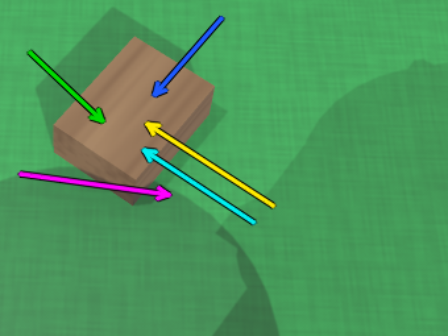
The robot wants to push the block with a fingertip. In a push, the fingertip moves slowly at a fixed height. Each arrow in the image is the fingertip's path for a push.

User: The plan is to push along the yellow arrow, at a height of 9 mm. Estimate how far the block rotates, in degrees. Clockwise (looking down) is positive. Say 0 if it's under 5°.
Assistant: 0
